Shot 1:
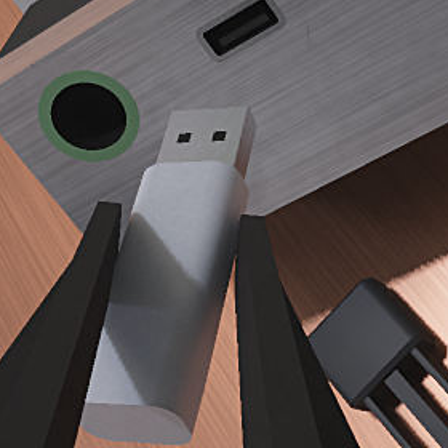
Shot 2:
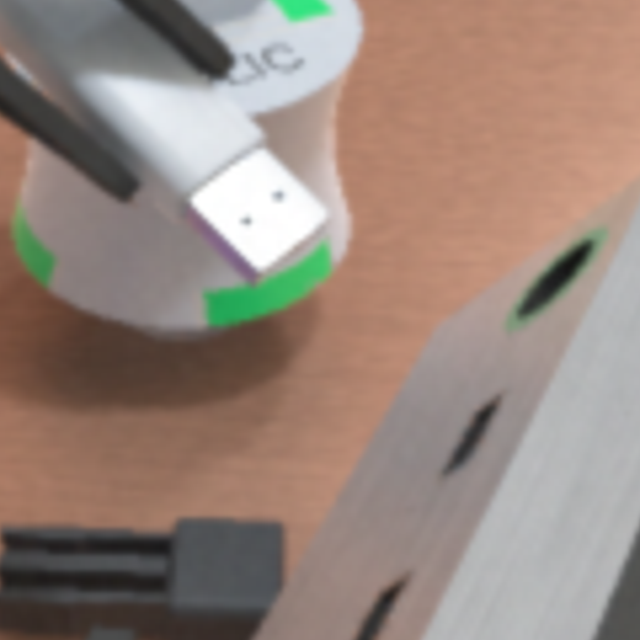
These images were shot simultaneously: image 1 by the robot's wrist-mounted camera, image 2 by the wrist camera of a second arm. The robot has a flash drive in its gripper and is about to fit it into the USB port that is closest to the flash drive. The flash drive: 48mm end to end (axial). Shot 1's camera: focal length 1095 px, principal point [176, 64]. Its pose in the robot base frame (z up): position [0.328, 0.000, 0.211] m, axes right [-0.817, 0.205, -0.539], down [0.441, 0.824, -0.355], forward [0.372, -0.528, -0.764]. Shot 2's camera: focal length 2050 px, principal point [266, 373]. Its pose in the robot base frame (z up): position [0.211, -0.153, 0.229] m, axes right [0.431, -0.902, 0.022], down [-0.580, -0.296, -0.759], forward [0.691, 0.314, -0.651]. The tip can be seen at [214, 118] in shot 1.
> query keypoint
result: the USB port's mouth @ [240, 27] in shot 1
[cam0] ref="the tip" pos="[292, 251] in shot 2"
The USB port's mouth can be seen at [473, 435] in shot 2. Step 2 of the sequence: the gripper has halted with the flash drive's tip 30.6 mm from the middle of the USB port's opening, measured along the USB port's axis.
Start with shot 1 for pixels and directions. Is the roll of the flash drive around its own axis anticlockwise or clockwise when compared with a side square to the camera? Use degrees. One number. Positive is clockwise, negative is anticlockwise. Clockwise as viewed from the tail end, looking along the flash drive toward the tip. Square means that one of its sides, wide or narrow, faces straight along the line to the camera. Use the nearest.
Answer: -28
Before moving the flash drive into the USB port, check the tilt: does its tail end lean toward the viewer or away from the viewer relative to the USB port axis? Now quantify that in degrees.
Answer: Away, 20°
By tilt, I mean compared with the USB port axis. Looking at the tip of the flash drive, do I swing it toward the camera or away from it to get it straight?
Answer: Away
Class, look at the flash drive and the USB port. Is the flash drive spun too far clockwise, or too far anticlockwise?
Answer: clockwise
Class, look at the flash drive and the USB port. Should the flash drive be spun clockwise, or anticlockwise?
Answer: anticlockwise
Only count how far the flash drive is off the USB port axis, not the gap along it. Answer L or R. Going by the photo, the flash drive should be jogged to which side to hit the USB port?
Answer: R
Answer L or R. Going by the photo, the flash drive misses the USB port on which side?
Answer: L
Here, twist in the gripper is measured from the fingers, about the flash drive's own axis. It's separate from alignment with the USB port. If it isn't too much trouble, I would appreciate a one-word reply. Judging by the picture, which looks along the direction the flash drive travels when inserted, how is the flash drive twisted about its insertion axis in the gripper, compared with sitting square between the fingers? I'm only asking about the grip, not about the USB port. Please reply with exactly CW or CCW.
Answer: CCW
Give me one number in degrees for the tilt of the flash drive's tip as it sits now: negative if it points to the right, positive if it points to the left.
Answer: -3°
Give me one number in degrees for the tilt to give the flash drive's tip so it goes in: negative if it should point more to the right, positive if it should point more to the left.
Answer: +3°
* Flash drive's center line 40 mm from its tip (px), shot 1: [147, 362]
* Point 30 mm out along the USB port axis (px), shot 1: [224, 111]
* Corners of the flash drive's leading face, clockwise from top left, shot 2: [259, 271], [332, 214], [324, 233], [252, 289]
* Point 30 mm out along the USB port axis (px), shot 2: [290, 263]
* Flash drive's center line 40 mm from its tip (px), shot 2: [63, 23]
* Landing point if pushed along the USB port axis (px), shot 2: [478, 426]
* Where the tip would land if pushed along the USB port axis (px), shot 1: [232, 31]
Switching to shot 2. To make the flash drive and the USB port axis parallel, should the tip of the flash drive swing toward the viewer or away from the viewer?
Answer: Away
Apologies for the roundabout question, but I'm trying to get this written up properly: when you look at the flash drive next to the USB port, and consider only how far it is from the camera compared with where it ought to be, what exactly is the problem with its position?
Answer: It's too far from the camera
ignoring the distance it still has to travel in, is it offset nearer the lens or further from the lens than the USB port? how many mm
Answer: further from the lens, 1.1 mm
